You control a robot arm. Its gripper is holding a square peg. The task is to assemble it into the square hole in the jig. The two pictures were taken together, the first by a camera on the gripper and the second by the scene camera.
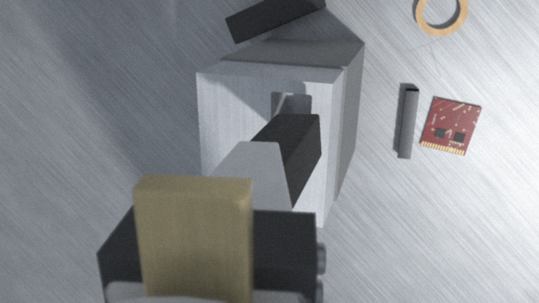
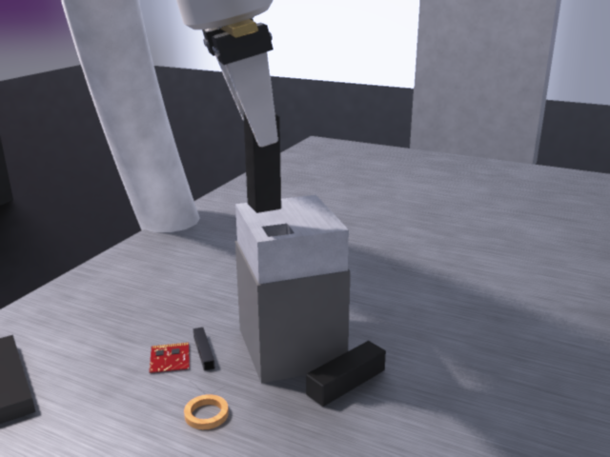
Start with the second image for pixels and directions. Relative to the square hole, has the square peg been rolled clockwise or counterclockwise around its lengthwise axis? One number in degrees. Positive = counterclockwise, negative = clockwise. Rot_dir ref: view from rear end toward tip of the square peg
6.5
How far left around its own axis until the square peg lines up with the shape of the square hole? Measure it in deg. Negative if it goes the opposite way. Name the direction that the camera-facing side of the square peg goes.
6.5
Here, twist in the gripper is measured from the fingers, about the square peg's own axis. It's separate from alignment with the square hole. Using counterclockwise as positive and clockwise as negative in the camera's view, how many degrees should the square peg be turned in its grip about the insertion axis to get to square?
-6.5°
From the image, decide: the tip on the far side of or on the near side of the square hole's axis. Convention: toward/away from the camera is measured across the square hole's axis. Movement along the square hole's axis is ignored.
Far side
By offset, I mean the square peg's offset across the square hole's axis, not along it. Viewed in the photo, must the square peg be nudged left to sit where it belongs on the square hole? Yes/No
No
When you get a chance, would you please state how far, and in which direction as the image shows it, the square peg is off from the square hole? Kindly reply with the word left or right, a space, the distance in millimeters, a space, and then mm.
left 10.1 mm
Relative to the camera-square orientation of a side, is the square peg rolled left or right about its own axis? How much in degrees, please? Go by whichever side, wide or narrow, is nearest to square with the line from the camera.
Right, 19.8 degrees
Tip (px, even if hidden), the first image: (299, 134)
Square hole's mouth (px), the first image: (290, 113)
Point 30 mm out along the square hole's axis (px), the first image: (273, 132)
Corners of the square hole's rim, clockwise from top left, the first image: (271, 91), (312, 95), (310, 135), (270, 130)
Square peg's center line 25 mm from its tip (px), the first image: (284, 154)
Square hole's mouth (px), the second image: (277, 229)
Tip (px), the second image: (264, 207)
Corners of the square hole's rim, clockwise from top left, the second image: (261, 226), (287, 223), (294, 233), (267, 237)
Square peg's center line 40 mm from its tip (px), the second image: (262, 157)
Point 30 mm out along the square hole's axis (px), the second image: (277, 194)
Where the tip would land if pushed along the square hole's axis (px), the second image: (265, 229)
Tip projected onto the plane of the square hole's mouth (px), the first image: (308, 122)
